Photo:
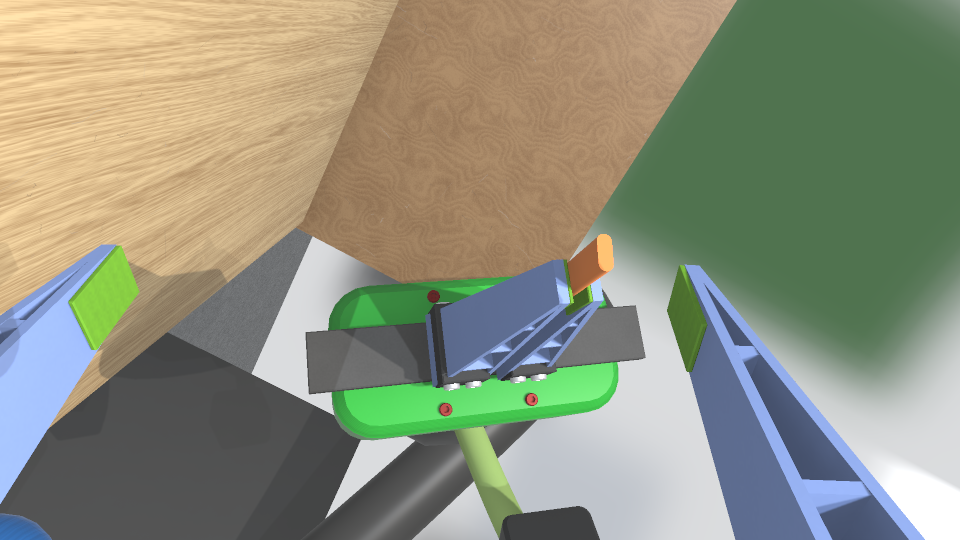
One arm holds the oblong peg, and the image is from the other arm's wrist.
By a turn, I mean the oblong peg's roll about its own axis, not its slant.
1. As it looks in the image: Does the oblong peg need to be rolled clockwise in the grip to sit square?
no
